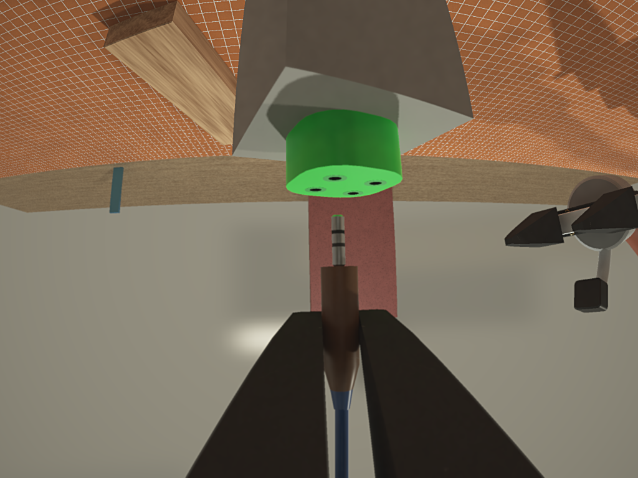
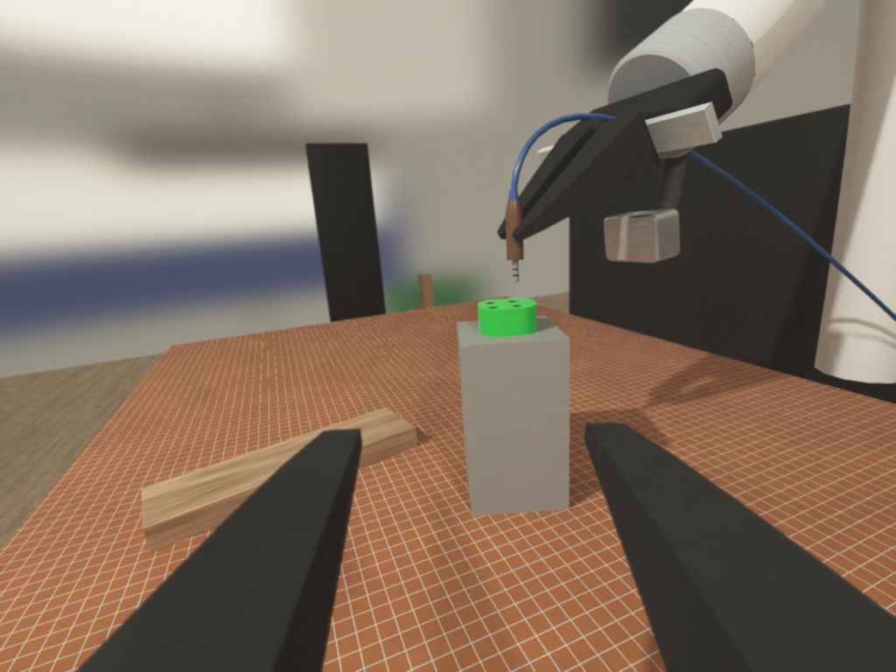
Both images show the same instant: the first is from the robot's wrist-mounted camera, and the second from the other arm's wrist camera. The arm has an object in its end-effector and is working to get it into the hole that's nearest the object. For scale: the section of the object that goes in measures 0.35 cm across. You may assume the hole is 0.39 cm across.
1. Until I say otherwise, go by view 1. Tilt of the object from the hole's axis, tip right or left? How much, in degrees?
0°
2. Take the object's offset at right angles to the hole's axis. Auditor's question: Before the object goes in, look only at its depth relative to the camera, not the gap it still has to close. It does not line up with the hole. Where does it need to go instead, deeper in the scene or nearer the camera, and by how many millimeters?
Deeper in the scene, 3 mm
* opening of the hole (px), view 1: (335, 178)
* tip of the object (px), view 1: (337, 215)
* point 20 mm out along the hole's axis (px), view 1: (337, 248)
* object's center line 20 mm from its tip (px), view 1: (339, 289)
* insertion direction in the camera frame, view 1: [-0.02, -0.99, 0.11]
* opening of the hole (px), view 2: (512, 301)
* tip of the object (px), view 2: (515, 282)
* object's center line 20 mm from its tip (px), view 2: (514, 249)
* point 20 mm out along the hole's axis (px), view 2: (511, 268)
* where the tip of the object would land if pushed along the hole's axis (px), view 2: (516, 301)
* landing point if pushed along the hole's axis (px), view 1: (336, 175)
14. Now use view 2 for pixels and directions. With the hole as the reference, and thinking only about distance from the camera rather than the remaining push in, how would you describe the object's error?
Further from the camera than the target
